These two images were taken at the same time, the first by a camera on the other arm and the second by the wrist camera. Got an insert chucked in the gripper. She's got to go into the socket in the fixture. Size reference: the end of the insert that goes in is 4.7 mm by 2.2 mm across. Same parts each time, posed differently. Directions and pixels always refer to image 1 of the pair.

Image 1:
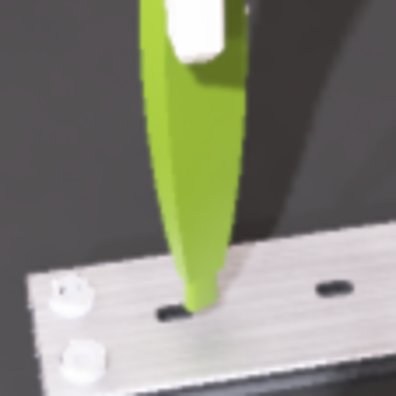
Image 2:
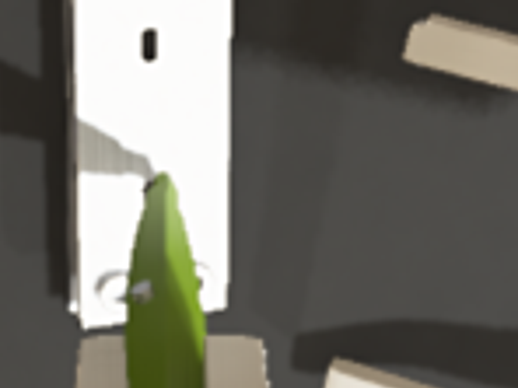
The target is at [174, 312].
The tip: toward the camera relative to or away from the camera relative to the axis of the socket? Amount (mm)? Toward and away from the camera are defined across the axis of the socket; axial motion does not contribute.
Toward, 0.7 mm
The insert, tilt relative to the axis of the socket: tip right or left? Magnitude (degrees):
Right, 3 degrees
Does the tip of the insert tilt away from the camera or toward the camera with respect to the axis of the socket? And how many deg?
Toward, 16 degrees
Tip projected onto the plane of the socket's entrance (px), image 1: [200, 318]

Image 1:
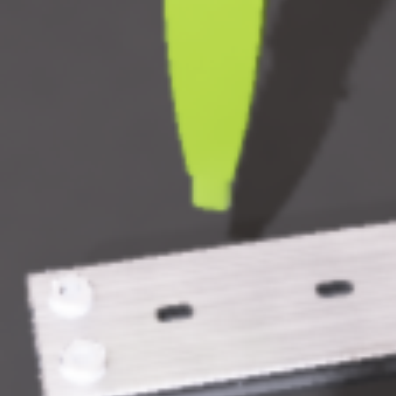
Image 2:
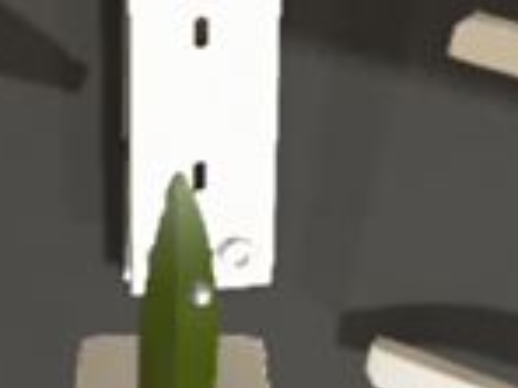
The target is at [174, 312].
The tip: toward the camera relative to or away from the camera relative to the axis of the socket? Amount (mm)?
Away, 7.1 mm
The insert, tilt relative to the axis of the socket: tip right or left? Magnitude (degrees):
Right, 1 degree
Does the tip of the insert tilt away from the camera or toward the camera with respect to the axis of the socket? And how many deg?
Toward, 10 degrees
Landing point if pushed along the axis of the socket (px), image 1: [207, 270]

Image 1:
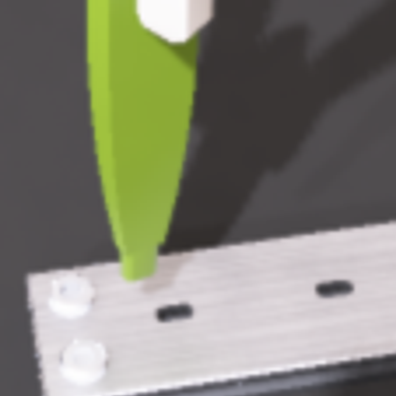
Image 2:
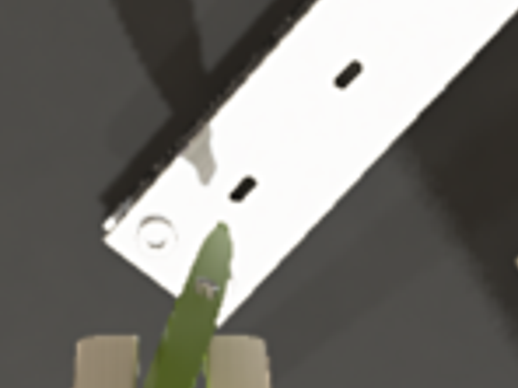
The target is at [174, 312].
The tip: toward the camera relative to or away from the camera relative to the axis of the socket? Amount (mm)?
Toward, 0.2 mm
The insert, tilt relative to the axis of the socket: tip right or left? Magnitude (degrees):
Left, 1 degree
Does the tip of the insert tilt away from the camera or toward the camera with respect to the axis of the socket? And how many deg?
Toward, 10 degrees
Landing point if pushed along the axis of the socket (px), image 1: [140, 313]
